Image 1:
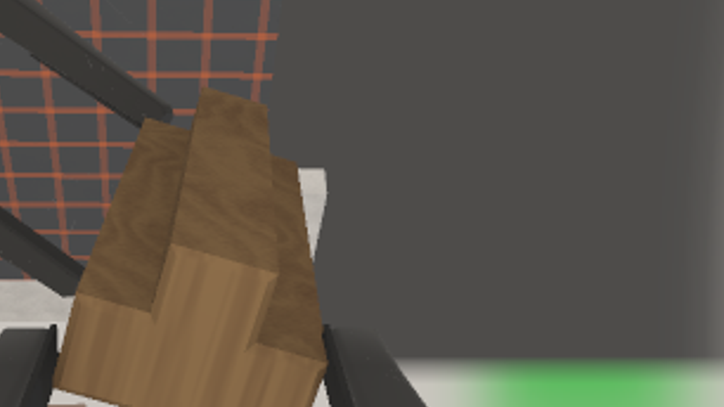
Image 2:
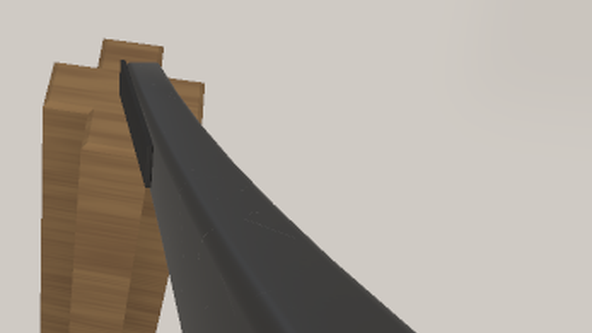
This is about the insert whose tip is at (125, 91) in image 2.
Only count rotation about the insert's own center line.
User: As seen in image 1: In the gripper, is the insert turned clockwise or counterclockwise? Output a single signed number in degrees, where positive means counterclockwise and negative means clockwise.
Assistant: -16

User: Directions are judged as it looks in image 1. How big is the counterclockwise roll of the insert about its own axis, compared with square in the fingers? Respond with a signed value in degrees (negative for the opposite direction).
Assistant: -16

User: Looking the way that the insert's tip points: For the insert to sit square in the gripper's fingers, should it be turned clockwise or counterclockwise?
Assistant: counterclockwise
